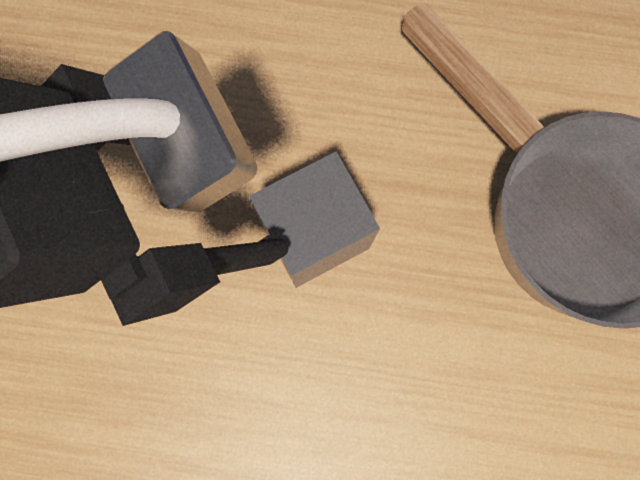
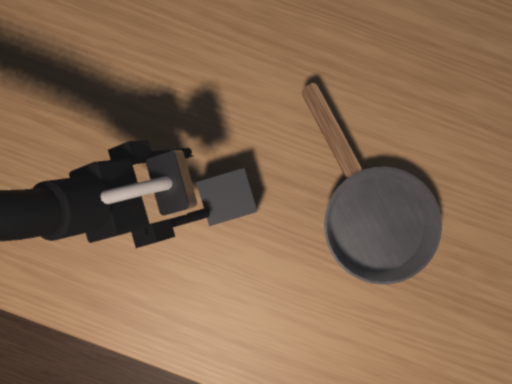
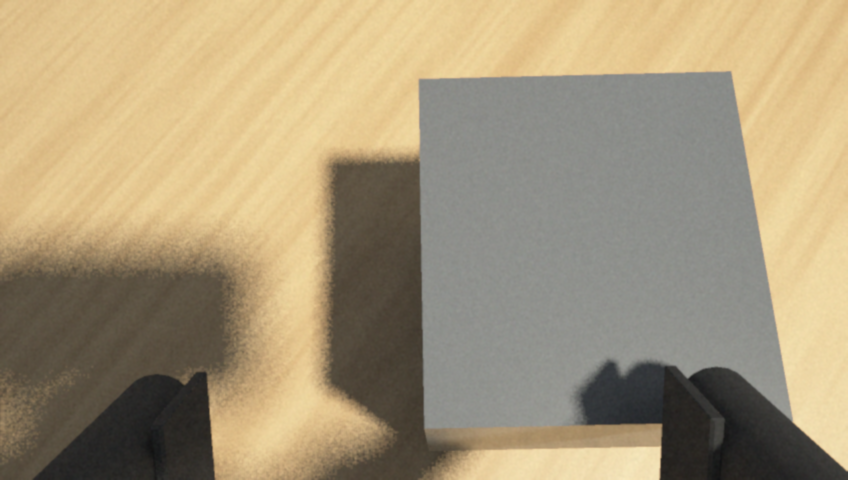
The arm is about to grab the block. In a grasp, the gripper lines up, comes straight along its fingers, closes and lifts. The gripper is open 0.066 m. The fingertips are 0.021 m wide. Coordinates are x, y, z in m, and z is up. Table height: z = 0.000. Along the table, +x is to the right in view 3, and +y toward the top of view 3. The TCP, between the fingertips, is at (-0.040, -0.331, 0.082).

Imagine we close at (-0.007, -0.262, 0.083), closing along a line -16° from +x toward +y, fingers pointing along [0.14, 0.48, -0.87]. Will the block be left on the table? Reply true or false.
true
